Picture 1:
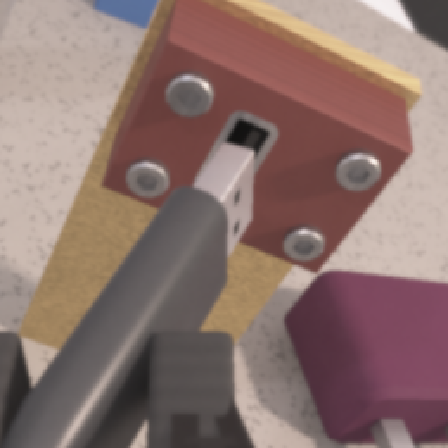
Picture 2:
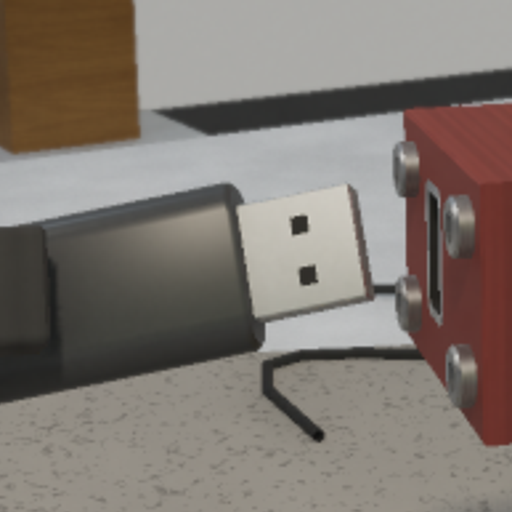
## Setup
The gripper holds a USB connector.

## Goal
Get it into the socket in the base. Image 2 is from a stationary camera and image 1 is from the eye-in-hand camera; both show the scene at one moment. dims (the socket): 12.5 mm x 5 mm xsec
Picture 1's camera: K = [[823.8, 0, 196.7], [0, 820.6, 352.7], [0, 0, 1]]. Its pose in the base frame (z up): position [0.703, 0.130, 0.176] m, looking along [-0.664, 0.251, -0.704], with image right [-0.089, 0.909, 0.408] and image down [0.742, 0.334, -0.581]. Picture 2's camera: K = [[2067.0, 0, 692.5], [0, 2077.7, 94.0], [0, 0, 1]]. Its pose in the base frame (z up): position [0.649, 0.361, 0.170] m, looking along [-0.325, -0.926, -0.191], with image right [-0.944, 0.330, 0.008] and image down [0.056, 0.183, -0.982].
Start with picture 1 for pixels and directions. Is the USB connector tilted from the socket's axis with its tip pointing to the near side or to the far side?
near side
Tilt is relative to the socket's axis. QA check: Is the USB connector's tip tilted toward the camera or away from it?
The tip is tilted 5° toward the camera.
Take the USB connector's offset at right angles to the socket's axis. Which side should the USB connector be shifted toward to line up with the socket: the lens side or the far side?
the far side
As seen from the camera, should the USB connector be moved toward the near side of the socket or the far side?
far
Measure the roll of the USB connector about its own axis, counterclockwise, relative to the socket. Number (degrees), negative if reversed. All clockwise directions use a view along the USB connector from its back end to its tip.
24
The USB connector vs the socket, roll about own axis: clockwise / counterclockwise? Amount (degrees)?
24° counterclockwise
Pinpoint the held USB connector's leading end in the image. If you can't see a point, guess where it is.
(237, 181)
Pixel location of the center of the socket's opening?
(235, 158)
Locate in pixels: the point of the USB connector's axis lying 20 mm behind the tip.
(172, 282)
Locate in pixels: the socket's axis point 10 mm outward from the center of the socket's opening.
(230, 202)
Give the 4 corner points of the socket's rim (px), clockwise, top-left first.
(239, 116), (271, 131), (231, 196), (200, 183)
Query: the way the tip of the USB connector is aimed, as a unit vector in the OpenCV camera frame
[0.42, -0.72, 0.55]
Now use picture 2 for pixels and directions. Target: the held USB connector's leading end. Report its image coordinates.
(362, 241)
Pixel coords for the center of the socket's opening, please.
(434, 252)
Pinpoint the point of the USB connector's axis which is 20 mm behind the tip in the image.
(172, 280)
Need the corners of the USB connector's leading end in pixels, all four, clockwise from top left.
(348, 181), (356, 188), (376, 300), (368, 296)
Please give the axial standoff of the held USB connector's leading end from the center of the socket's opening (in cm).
0.8
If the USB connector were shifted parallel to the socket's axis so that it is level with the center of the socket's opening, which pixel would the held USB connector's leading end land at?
(434, 235)
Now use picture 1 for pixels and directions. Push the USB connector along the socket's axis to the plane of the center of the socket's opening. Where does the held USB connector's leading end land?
(240, 149)
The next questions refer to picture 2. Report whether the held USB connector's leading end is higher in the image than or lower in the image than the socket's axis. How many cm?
0.2 cm higher
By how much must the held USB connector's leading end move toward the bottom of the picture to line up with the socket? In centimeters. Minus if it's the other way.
0.2
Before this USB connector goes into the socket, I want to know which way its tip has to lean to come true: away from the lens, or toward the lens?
Away from the lens
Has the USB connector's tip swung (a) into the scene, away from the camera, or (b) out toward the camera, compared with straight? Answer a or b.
b
